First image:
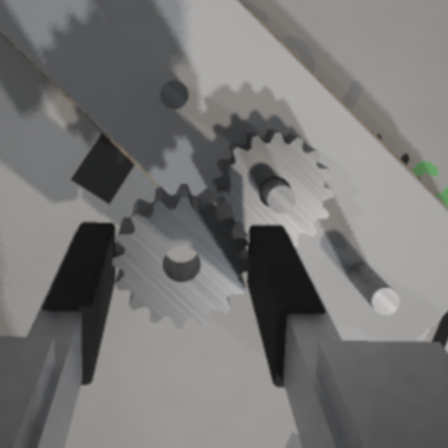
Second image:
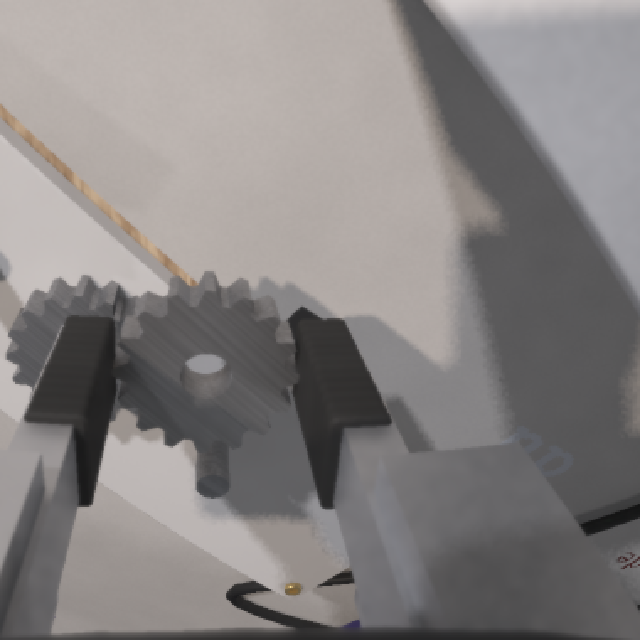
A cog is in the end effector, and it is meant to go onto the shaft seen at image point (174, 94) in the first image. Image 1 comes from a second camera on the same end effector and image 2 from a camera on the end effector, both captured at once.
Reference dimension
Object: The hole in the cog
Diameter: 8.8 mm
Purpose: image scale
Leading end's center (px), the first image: (181, 245)
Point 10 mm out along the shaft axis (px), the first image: (175, 97)
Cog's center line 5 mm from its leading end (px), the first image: (181, 255)
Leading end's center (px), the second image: (205, 352)
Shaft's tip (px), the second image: (212, 486)
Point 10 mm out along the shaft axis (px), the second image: (212, 519)
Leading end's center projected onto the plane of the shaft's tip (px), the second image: (205, 344)
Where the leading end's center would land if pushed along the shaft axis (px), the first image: (180, 241)

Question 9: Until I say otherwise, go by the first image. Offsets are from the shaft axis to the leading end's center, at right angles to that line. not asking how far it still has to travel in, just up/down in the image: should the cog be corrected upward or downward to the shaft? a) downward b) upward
b

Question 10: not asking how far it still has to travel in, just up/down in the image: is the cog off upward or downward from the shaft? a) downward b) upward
a

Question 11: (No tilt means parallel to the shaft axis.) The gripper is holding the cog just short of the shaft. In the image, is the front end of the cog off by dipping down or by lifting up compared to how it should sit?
up

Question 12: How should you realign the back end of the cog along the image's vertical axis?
Tilt it up

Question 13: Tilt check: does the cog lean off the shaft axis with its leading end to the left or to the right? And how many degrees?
1.1° right

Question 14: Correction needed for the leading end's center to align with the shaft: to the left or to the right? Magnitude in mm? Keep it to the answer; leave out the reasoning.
1.6 mm left

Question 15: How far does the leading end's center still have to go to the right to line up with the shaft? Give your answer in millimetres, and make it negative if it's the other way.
-1.6
